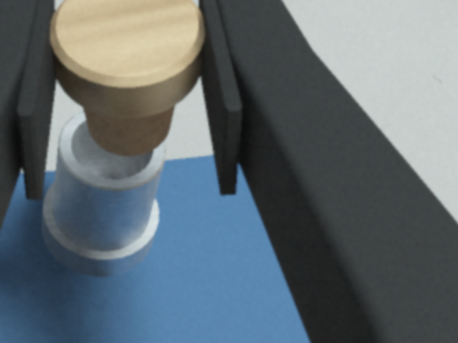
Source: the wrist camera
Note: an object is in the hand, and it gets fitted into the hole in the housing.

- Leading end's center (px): x=129, y=122
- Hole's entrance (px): x=112, y=145
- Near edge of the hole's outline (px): x=106, y=178
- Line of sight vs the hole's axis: 38.5 degrees
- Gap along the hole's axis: 26 mm
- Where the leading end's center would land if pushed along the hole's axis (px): x=113, y=207

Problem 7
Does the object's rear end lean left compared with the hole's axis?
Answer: Yes

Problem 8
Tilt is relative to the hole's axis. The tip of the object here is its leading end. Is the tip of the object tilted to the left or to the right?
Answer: The tip is tilted to the right.

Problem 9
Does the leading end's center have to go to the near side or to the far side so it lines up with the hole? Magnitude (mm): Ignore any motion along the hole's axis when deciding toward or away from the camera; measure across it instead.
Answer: Far side, 15 mm

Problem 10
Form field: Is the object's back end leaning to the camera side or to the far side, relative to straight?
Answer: The back end leans 3.3° to the camera side.

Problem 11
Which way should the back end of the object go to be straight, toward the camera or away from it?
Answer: Away from the camera, by 3.3°.

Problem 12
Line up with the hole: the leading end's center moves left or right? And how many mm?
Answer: Left, 2 mm
